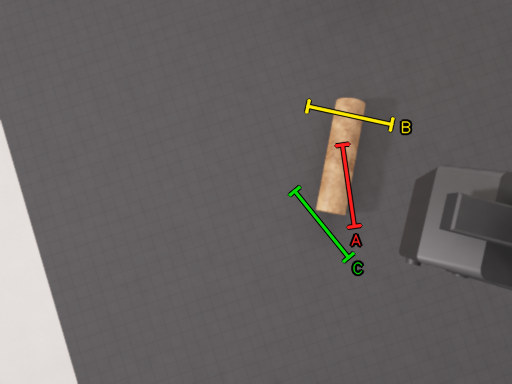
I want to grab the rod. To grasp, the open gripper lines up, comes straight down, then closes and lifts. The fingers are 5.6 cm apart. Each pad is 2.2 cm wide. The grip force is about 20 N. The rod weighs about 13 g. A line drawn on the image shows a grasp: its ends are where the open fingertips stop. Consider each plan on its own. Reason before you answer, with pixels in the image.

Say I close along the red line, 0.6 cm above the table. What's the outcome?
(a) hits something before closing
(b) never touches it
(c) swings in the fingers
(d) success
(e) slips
Open fingertips: (342, 144) and (354, 226)
Way in: a finger hits the rod at (346, 141).
Answer: a

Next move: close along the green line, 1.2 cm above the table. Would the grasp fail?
Open fingertips: (294, 191) and (348, 257)
Way in: clear.
The fingers overlap it by 0.8 cm from their tips.
They meet a corner or a slope.
That's too steep for friction to hold.
Answer: Yes
